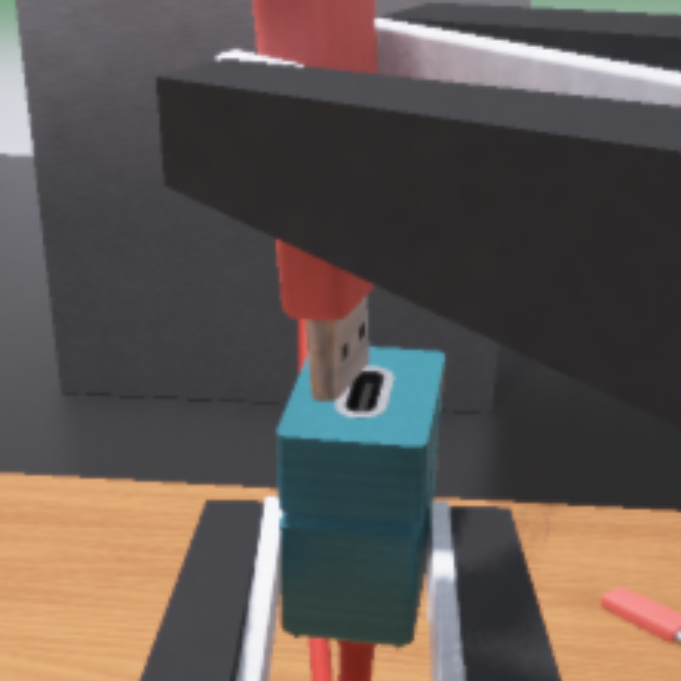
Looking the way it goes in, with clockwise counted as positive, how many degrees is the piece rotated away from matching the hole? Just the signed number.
+12.4

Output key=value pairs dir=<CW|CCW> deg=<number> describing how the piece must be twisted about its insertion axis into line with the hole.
dir=CCW deg=12.4

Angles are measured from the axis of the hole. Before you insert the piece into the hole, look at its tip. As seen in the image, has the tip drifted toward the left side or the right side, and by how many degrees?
The right side, 4.4 degrees

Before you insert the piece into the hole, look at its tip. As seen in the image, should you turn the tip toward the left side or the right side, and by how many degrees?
The left side, 4.4 degrees

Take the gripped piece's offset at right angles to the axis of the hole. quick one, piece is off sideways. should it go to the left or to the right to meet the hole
to the right

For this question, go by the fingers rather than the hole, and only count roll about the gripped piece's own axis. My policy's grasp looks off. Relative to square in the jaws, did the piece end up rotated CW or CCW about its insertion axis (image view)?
CCW

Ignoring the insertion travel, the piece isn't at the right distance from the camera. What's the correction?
Move it farther from the camera.

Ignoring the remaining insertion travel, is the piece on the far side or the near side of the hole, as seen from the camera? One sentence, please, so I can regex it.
It is on the near side.
